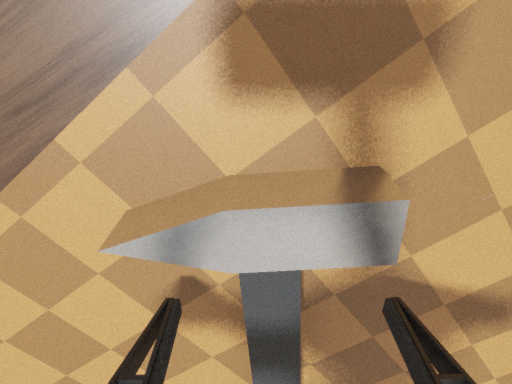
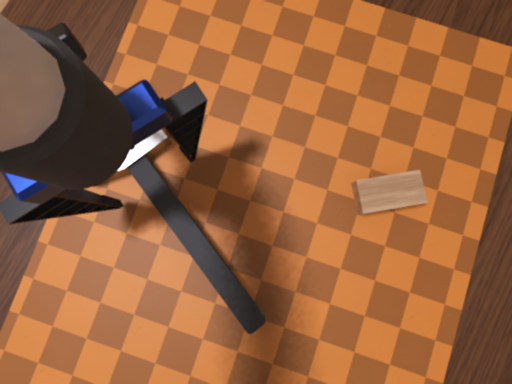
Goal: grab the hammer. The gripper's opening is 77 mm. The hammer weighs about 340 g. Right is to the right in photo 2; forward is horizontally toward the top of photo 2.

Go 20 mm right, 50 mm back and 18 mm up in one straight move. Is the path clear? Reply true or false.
true
